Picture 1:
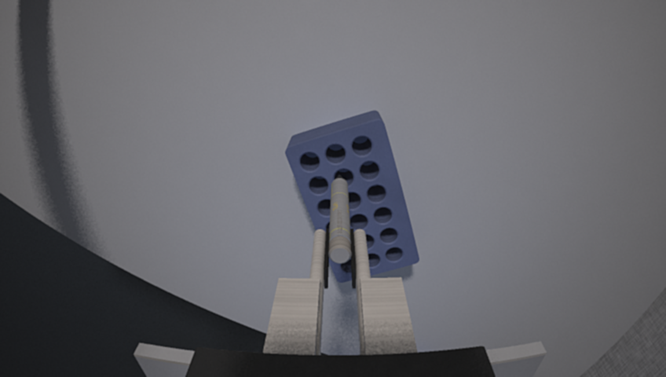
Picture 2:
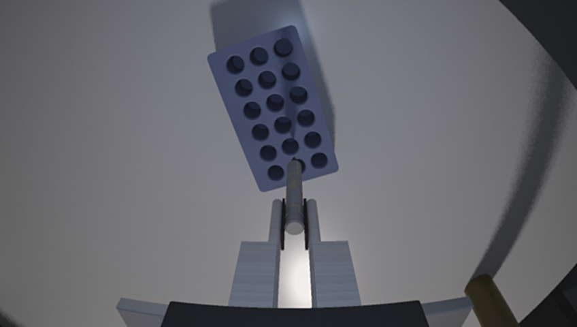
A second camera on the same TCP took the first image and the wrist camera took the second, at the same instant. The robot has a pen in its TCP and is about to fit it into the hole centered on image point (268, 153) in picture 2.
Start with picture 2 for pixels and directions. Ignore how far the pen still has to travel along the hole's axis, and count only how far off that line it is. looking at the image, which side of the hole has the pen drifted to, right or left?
right
